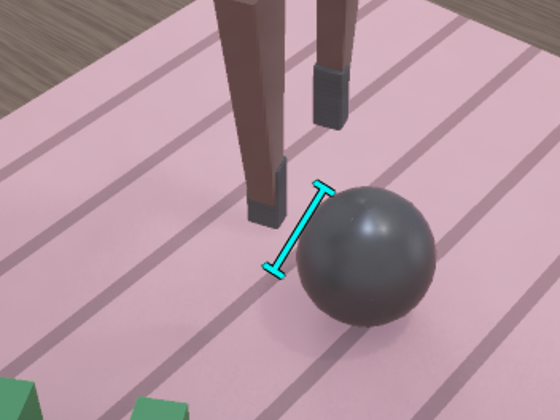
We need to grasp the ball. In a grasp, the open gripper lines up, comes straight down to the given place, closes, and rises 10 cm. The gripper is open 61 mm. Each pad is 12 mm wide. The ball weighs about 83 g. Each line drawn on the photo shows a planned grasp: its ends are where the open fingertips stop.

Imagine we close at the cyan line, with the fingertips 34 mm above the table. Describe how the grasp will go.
A finger catches its edge, and pushes it aside.
